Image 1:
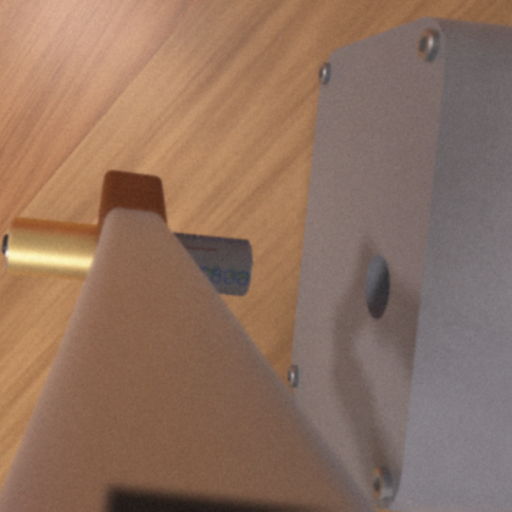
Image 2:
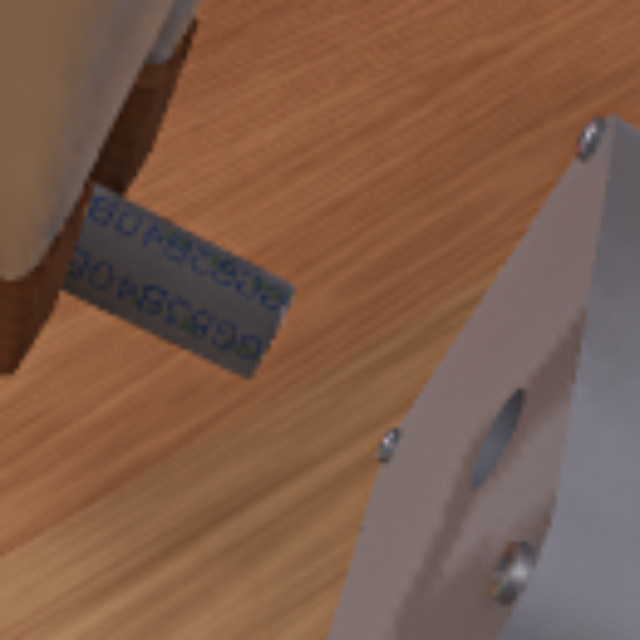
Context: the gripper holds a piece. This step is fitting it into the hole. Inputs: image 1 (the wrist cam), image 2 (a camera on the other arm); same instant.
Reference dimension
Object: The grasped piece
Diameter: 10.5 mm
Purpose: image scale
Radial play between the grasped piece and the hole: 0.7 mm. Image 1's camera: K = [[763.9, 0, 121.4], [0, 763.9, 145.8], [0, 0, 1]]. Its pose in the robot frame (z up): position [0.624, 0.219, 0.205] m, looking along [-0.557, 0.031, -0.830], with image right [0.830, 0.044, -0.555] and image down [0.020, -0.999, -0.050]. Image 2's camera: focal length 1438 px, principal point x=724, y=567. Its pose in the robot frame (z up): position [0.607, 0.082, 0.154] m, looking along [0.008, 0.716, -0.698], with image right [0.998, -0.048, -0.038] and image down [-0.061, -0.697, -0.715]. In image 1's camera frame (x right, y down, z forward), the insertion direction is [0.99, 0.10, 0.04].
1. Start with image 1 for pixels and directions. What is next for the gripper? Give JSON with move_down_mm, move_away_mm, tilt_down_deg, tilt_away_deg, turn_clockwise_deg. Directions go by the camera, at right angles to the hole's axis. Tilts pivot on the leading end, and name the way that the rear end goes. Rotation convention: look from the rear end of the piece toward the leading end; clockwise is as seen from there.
{"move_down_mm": 1.1, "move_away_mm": -1.3, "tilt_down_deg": 0, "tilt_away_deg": 0, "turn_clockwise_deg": 0}
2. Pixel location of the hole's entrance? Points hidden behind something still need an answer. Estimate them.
x=377, y=286
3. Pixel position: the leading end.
x=246, y=267
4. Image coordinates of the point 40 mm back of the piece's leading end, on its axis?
x=31, y=246
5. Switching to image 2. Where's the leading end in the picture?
x=273, y=333
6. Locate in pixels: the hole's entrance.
x=497, y=439
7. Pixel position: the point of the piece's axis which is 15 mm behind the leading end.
x=124, y=259
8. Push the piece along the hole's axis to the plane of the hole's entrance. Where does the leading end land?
x=492, y=442
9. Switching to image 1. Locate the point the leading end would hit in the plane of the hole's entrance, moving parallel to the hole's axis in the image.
x=374, y=280
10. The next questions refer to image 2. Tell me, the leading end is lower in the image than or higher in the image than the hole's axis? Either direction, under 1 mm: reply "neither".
neither
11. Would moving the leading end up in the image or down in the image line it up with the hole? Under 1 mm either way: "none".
none
